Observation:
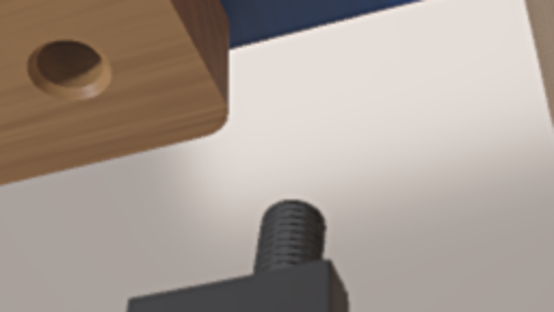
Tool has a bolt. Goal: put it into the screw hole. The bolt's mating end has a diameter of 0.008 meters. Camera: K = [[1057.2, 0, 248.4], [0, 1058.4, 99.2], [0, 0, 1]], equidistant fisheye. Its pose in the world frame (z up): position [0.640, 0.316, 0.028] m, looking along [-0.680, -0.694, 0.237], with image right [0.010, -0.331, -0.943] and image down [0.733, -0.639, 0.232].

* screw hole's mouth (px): [69, 70]
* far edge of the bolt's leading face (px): [289, 247]
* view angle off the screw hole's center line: 46°
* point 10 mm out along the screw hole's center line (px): [60, 130]
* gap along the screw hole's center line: 19.6 mm
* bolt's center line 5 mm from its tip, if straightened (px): [295, 258]
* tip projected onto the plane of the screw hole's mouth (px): [288, 101]

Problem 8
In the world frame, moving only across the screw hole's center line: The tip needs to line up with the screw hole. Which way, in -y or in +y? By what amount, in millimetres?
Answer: +y, 14.9 mm

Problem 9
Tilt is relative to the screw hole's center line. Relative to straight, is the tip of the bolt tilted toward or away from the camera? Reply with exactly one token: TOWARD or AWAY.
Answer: AWAY

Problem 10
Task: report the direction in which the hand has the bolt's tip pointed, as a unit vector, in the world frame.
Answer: [-0.96, -0.27, -0.04]

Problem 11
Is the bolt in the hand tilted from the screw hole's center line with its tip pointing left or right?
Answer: right

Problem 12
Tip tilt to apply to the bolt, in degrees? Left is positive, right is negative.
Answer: +8°

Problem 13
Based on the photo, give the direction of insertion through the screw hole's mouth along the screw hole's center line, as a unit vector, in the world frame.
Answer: [-1.00, 0.00, 0.00]

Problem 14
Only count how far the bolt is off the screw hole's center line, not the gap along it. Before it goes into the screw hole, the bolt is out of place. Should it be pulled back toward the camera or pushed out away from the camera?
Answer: Pulled back

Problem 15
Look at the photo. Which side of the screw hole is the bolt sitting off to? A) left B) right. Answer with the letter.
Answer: B

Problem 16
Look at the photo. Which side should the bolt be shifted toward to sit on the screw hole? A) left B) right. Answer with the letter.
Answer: A
